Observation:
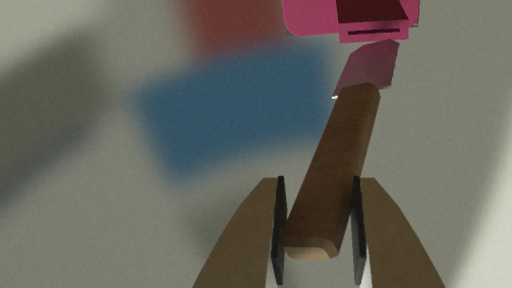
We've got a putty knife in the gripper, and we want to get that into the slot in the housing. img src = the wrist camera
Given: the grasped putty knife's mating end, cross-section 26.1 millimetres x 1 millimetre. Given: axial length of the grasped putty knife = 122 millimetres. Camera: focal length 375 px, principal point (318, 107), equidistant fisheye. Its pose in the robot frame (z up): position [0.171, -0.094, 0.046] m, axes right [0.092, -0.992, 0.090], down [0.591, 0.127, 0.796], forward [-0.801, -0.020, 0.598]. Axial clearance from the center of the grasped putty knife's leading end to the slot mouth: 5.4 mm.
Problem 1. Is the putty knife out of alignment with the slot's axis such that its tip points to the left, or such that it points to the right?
right
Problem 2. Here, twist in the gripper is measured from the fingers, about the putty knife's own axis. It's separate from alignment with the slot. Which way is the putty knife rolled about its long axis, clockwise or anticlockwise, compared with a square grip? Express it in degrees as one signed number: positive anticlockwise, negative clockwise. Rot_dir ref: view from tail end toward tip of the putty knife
23
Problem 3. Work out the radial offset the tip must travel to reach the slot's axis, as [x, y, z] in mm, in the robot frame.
[0.0, 0.5, -3.6]
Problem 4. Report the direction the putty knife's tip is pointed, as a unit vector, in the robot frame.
[-0.93, -0.36, 0.01]
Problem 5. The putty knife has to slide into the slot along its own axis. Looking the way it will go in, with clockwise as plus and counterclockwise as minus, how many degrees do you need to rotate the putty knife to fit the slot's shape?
+18°
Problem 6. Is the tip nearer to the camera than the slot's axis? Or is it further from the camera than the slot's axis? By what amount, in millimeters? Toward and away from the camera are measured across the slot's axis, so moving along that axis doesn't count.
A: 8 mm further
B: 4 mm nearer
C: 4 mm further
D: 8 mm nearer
C
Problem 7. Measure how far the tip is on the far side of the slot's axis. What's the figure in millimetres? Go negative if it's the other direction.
4
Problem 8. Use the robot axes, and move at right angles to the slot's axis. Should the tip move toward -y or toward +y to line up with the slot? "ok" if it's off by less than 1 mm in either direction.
ok
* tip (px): (376, 42)
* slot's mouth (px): (374, 31)
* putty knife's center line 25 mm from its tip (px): (368, 66)
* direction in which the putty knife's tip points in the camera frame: [0.27, -0.59, 0.76]
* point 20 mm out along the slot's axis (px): (379, 49)
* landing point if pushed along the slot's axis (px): (375, 37)
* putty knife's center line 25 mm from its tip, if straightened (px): (383, 67)
